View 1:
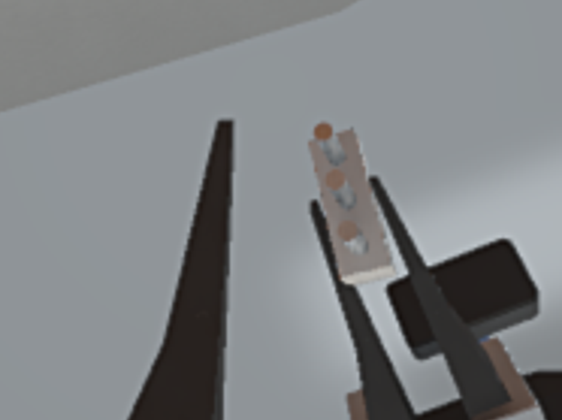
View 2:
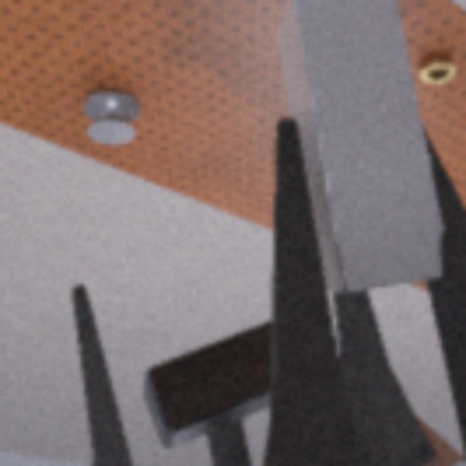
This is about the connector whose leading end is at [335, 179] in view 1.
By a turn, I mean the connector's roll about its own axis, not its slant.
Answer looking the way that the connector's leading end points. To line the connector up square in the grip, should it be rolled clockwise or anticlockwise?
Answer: Clockwise
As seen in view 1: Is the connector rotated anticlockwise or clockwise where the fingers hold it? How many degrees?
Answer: Clockwise, 8°
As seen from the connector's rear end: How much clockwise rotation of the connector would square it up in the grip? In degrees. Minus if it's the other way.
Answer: 8
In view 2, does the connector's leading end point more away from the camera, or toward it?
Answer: Away
